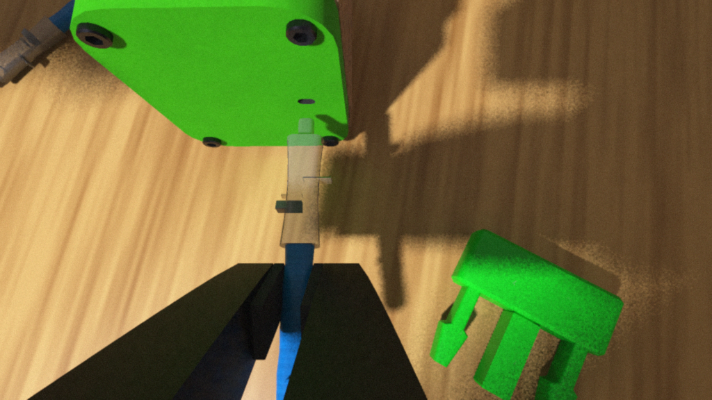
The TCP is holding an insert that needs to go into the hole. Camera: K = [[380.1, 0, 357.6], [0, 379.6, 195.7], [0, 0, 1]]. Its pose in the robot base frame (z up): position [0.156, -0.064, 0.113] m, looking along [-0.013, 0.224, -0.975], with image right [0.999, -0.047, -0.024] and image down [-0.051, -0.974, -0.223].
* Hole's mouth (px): (306, 101)
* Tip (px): (306, 120)
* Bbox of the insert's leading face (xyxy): [298, 118, 314, 122]
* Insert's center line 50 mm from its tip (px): (294, 352)
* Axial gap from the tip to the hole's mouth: 3.5 mm
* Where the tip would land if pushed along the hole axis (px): (307, 106)
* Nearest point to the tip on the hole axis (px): (306, 115)

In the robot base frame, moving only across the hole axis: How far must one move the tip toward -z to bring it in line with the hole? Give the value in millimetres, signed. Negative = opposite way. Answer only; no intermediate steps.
-2.6

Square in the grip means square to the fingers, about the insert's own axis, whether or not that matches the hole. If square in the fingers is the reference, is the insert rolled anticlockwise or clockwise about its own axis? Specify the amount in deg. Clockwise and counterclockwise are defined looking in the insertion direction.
Unclear from this view: somewhere between 8° clockwise and 23° anticlockwise. A closer look or another angle would help.

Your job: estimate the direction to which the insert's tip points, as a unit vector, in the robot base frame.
[0.04, 0.99, -0.13]

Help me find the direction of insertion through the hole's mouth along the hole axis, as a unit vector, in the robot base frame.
[0.05, 1.00, 0.00]

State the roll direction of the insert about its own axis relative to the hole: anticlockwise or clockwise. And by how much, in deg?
Hard to tell from this view: somewhere between 20° clockwise and 10° anticlockwise. A closer look or another angle would help.

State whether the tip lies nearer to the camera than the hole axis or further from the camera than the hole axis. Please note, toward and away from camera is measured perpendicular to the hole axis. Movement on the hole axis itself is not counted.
Further

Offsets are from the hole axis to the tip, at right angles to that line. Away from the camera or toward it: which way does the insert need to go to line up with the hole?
toward

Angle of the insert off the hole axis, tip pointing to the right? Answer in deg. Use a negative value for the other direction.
1

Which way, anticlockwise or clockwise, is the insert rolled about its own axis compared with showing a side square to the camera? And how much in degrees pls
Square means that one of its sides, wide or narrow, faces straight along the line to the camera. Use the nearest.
Can't tell exactly from this view: somewhere between 12° clockwise and 18° anticlockwise. I'd look again from closer, or from another side.

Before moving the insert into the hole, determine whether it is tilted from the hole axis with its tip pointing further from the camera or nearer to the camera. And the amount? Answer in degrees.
Further, 8°

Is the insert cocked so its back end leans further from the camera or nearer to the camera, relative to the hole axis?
Nearer

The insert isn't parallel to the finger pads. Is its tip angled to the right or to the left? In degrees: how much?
0°
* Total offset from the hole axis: 2.6 mm
